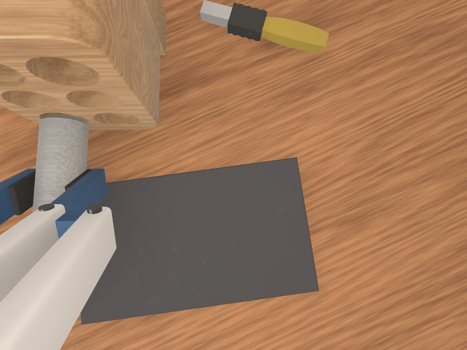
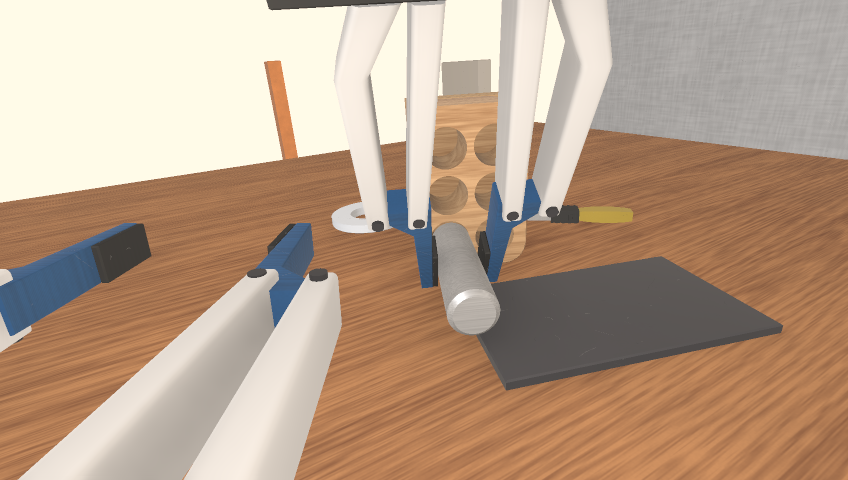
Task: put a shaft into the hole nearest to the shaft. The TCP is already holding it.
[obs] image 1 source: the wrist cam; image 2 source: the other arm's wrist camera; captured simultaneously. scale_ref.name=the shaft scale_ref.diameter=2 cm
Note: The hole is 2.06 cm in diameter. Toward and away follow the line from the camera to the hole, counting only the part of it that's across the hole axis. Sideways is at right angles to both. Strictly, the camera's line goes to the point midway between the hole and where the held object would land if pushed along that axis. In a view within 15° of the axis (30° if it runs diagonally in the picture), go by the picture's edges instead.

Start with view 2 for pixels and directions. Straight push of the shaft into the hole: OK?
Yes. It's lined up and straight, so push it straight in.
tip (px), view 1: (65, 120)
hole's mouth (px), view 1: (65, 119)
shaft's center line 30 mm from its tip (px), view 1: (60, 185)
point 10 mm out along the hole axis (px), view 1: (63, 141)
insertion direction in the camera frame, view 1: [0.00, -0.99, 0.13]
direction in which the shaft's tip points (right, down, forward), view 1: [0.00, -0.99, 0.13]
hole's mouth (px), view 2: (449, 239)
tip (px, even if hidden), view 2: (450, 239)
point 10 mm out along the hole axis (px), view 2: (452, 247)
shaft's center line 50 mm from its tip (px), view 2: (464, 285)
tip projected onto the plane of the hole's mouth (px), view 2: (450, 239)
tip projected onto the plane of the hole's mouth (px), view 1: (65, 119)
